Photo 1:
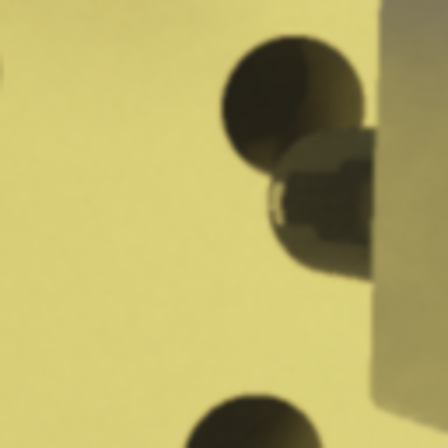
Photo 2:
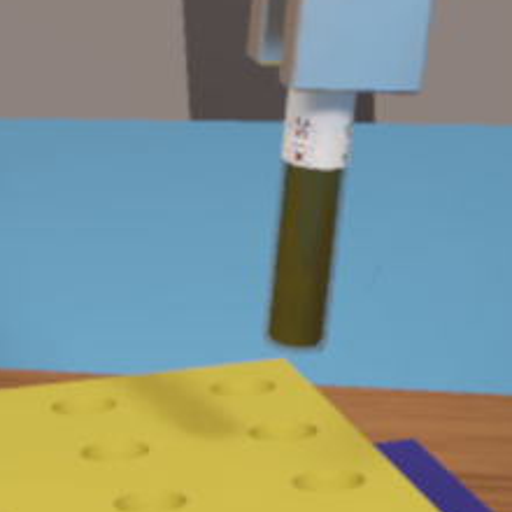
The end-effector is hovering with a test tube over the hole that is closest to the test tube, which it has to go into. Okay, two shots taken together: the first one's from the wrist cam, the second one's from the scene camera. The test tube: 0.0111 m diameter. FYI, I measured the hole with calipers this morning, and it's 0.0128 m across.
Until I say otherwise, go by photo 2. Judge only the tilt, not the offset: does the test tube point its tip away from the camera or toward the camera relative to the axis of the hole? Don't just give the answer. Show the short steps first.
If it were straight, the test tube would be seen about 75° from end-on
It's seen about 72° from end-on
Its tail end leans 75 - 72 = 3° toward the camera, so its tip points away from the camera
So: Away

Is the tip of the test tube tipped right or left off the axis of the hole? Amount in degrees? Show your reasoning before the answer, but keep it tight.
Tip at (294, 344)
30 mm back along its center line: (312, 176)
If it were straight, that would be at (284, 173)
The difference has a component of 27.8 px right
At about 5.93 px/mm, that's 27.8 / 5.93 = 4.7 mm
Its tail end leans asin(4.7 / 30) = 9° that way, so its tip points left
So: Left, 9°

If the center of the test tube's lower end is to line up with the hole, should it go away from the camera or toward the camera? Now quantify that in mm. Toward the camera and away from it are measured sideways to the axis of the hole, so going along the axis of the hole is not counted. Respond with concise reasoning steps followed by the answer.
Tip at (294, 344), hole at (328, 481)
Gap along the axis ≈ 25.1 mm
Pushed straight in, it lands at (301, 483)
Its miss has a component of 1.2 px toward the camera
Scale that way ≈ 1.78 px/mm
Offset = 1.2 / 1.78 = 0.7 mm
So: Away, 0.7 mm
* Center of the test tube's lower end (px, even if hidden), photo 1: (335, 202)
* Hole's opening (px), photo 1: (293, 108)
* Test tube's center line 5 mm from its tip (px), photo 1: (354, 203)
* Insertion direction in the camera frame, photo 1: [-0.18, -0.13, 0.98]
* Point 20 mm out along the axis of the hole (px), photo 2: (322, 370)
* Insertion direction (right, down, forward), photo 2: [0.08, 0.98, 0.20]
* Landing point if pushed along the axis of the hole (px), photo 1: (282, 160)

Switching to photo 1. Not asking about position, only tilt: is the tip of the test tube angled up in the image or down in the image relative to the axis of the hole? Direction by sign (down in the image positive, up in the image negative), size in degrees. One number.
7
